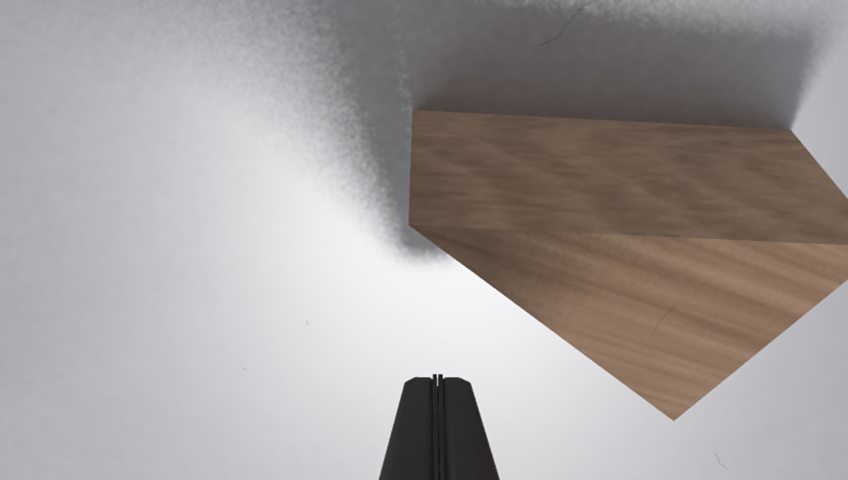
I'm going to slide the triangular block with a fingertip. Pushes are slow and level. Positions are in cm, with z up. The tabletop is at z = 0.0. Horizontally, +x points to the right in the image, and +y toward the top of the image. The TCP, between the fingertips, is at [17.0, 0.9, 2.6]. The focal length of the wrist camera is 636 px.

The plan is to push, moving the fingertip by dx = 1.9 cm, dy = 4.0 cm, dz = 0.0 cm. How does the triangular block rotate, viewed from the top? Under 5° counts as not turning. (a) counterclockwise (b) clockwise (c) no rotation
b
